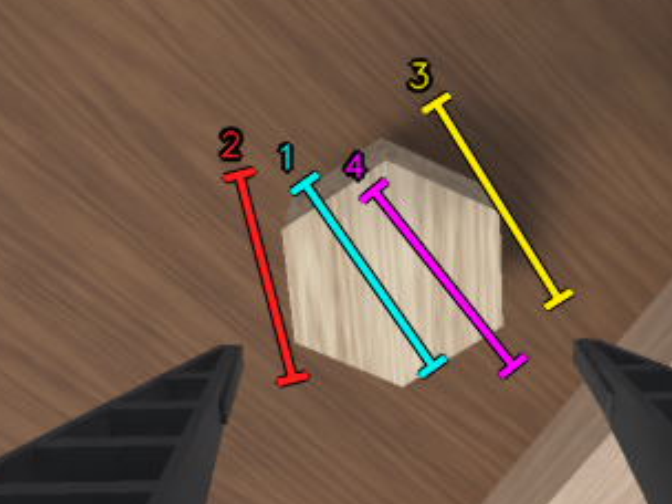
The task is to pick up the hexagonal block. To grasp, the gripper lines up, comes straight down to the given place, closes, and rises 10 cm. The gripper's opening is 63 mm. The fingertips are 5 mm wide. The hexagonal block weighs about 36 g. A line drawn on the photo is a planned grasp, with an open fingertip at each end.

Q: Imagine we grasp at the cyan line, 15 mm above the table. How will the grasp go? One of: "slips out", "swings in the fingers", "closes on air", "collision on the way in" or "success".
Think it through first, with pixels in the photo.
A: Open fingertips: (304, 183) and (432, 366)
Way in: clear.
The fingers overlap it by 9 mm from their tips.
Width at the pads: 52 mm
Once gripped, the pads press on it head-on.
Weight: about 36 g
Center of mass: (391, 259), 7 mm horizontally from the middle of where it's gripped
The pads can hold that.
Answer: success
